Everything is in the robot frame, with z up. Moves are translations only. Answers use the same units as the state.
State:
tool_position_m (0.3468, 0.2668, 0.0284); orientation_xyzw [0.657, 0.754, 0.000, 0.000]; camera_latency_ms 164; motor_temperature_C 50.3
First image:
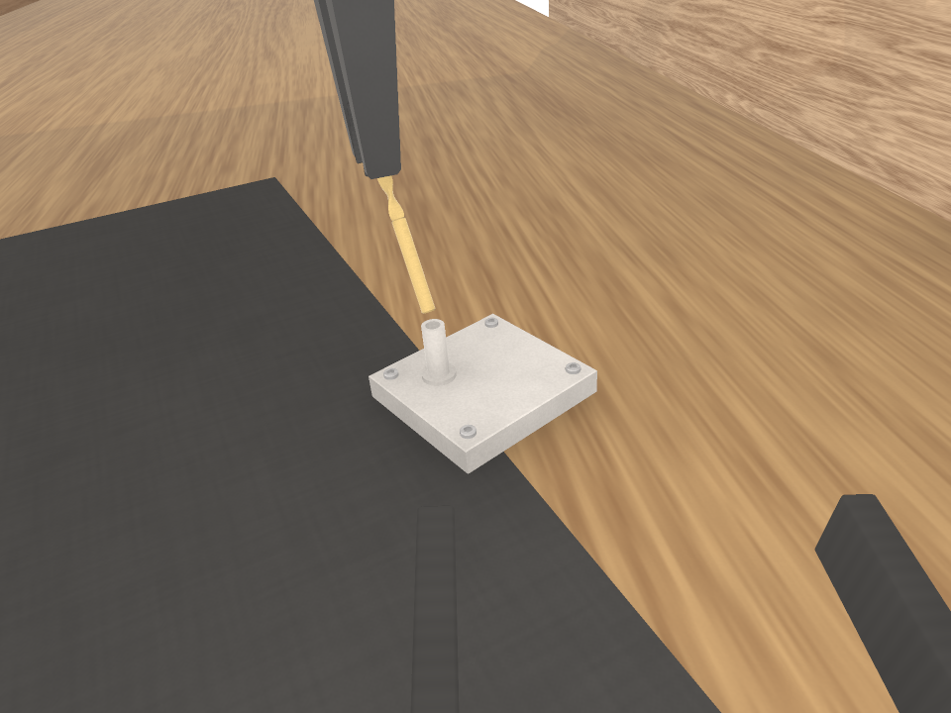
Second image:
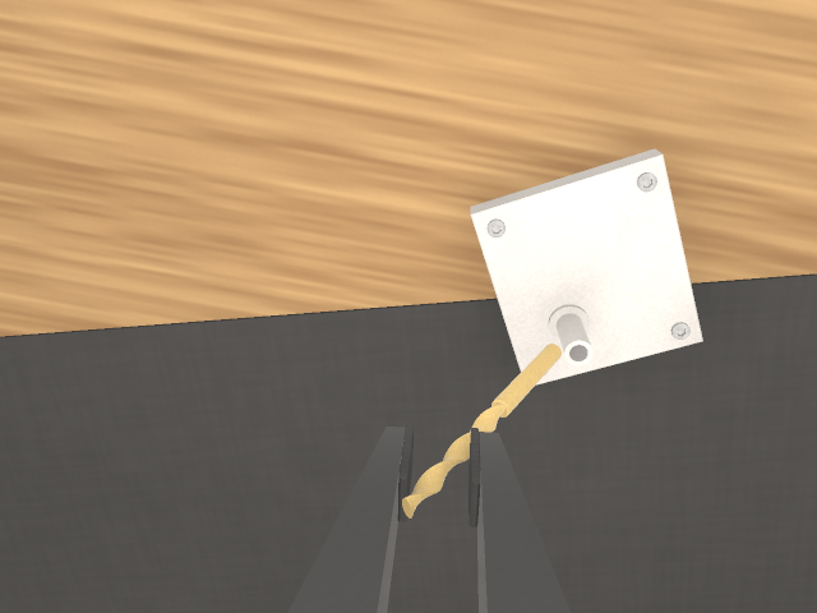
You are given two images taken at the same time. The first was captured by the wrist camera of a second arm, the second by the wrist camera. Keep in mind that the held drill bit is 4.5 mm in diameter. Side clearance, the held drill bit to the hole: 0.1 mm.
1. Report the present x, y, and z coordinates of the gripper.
(0.3468, 0.2668, 0.0284)

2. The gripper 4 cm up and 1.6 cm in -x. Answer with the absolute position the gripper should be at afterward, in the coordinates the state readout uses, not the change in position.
(0.3308, 0.2668, 0.0684)

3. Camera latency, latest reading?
164 ms
